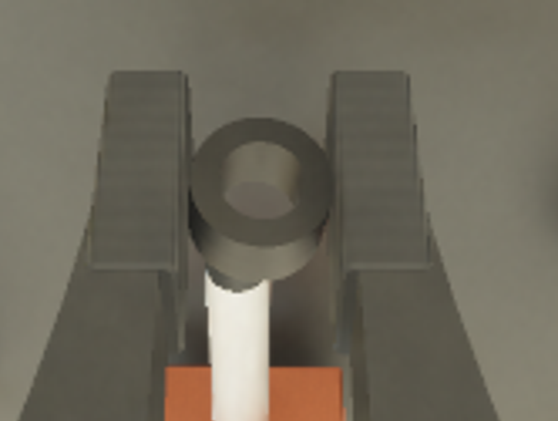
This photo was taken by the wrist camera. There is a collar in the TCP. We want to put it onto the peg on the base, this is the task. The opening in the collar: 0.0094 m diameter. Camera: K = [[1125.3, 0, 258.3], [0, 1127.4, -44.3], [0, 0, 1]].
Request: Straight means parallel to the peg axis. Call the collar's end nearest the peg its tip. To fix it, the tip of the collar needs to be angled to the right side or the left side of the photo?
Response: It needs to be angled to the right side.
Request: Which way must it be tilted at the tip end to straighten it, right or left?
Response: right
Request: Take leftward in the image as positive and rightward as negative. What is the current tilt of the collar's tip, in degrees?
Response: 4°
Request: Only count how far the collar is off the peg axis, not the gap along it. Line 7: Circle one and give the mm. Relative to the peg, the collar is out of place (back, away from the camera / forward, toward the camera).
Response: Forward, toward the camera, 5 mm
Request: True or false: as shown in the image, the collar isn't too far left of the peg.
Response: True
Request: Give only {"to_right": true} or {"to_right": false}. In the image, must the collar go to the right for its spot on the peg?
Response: {"to_right": false}
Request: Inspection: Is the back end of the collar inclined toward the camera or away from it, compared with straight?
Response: The back end is inclined 6° toward the camera.
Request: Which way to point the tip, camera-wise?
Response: Toward the camera.
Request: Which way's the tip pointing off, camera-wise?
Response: Away from the camera.
